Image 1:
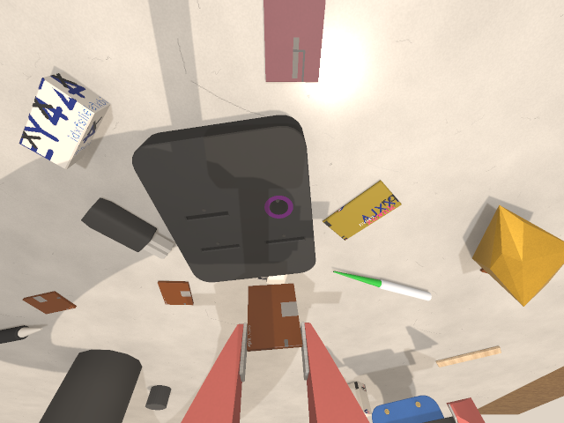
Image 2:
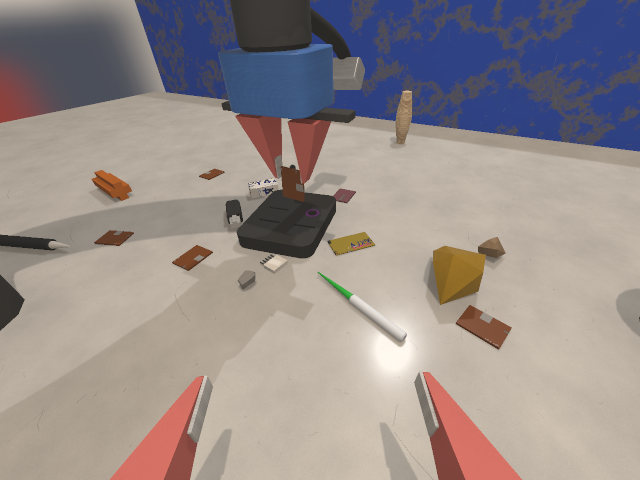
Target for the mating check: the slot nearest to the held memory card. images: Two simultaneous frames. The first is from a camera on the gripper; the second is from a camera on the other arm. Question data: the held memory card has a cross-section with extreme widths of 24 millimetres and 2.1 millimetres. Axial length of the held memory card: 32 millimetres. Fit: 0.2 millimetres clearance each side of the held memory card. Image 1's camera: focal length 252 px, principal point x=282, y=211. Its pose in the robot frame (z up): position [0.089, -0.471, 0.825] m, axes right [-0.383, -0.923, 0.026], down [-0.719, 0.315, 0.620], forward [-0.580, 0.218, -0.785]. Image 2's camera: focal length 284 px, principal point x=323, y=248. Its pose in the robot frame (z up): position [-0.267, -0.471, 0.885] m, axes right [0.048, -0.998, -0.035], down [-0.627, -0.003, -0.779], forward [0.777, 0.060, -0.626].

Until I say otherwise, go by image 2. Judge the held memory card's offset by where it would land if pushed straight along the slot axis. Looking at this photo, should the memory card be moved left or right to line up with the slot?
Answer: It should be moved right.
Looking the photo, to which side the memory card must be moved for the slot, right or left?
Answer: Right
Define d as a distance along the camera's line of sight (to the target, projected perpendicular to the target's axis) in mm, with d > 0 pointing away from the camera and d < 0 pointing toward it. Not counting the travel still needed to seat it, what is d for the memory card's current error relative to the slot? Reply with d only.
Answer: 3.2
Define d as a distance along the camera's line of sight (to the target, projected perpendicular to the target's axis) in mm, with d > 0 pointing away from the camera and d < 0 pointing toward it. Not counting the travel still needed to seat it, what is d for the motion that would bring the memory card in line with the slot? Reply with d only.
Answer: -3.2
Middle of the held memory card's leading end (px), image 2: x=293, y=198
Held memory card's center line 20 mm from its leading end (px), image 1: x=273, y=321
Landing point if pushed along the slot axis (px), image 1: x=271, y=242
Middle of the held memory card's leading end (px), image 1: x=271, y=285
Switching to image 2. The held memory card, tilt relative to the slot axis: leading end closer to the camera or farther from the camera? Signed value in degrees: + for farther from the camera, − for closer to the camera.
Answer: 2
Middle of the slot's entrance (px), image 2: x=304, y=225
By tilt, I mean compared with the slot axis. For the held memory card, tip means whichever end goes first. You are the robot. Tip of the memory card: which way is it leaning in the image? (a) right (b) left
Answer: b
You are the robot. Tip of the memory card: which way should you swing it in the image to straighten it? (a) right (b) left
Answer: a
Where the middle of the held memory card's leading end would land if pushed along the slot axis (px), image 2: x=296, y=224
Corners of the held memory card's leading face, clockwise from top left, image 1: x=248, y=285, x=293, y=282, x=293, y=285, x=248, y=288
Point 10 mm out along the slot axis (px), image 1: x=285, y=252
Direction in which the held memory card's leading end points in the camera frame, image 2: [-0.02, 0.76, 0.65]
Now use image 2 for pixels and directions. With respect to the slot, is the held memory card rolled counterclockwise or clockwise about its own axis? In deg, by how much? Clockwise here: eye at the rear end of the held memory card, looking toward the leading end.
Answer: 9° clockwise
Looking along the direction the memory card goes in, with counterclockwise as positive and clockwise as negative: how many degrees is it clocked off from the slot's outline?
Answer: -9°
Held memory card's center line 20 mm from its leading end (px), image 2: x=292, y=180
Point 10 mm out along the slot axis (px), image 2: x=303, y=217
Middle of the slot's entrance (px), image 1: x=284, y=240
